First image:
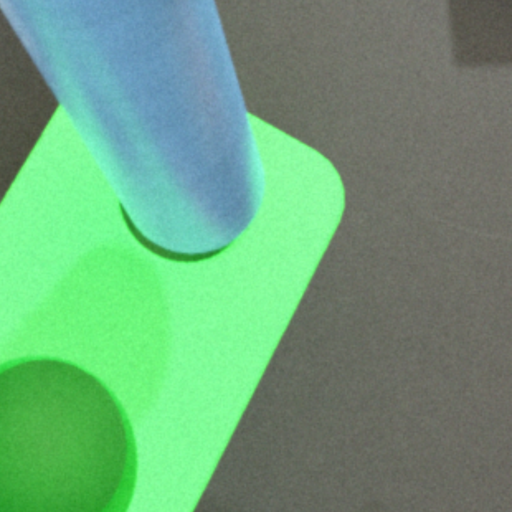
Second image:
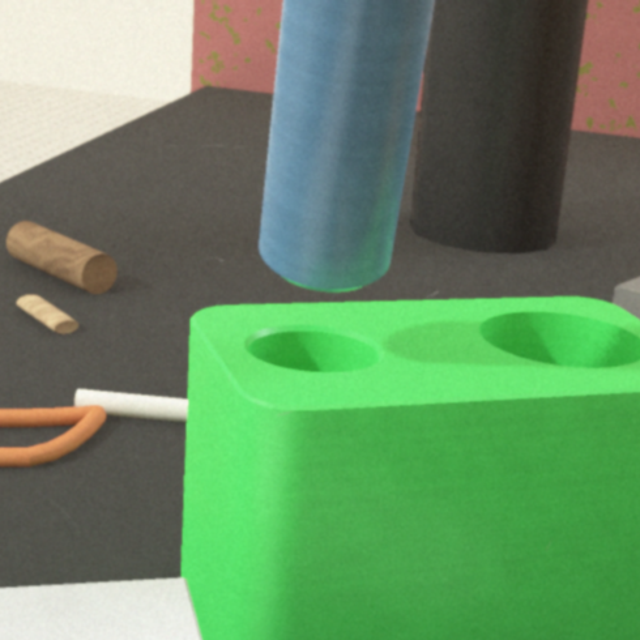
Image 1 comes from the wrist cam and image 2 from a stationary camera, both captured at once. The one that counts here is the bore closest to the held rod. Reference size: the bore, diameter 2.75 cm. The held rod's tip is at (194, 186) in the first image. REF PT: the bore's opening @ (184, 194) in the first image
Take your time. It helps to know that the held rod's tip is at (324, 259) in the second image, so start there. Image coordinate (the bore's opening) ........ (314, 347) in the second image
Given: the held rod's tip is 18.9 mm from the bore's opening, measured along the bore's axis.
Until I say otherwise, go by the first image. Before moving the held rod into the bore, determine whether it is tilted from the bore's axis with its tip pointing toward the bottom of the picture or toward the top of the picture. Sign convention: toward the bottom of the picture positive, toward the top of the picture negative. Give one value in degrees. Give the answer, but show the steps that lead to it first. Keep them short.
Tip at (194, 186)
50 mm back along its center line: (146, 79)
If it were straight, that would be at (225, 137)
The difference has a component of 61.0 px toward the top of the picture
At about 6.39 px/mm, that's 61.0 / 6.39 = 9.5 mm
Its top leans asin(9.5 / 50) = 11° that way, so its tip points toward the bottom of the picture
Answer: 11

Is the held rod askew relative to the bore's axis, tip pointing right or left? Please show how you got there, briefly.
Tip at (194, 186)
50 mm back along its center line: (146, 79)
If it were straight, that would be at (225, 137)
The difference has a component of 75.1 px left
At about 6.49 px/mm, that's 75.1 / 6.49 = 11.6 mm
Its top leans asin(11.6 / 50) = 13° that way, so its tip points right
Answer: Right

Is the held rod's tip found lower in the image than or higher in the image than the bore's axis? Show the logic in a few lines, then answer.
Tip at (194, 186), bore at (184, 194)
Gap along the axis ≈ 18.9 mm
Pushed straight in, it lands at (185, 200)
Its miss has a component of 5.8 px toward the bottom of the picture
Scale that way ≈ 4.9 px/mm
Offset = 5.8 / 4.9 = 1.2 mm
Answer: Lower
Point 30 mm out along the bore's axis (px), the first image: (198, 170)
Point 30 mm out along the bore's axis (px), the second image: (324, 208)
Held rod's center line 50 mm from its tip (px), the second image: (354, 32)
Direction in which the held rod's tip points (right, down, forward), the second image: [-0.16, 0.78, 0.61]
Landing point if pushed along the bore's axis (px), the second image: (317, 346)

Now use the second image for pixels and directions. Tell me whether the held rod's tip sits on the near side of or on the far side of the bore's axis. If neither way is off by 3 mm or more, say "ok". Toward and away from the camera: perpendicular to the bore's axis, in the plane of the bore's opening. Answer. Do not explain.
ok

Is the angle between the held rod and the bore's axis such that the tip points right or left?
Left

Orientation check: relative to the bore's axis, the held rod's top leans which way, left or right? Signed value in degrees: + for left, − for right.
-3

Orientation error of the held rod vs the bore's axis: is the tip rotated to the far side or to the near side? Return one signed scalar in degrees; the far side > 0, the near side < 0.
17

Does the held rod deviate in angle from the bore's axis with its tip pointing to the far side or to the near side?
Far side
